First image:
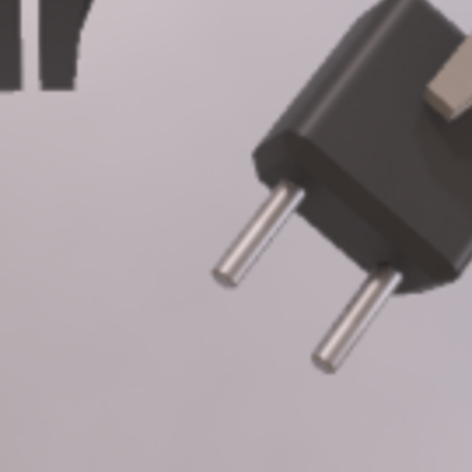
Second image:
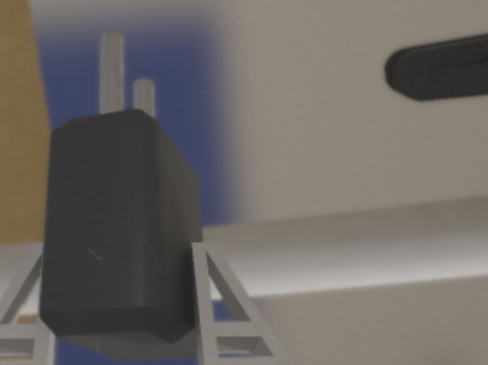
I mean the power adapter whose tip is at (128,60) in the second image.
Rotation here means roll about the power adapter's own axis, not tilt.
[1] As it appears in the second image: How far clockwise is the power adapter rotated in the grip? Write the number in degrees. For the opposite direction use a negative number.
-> -19
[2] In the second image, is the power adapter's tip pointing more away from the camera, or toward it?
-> Away
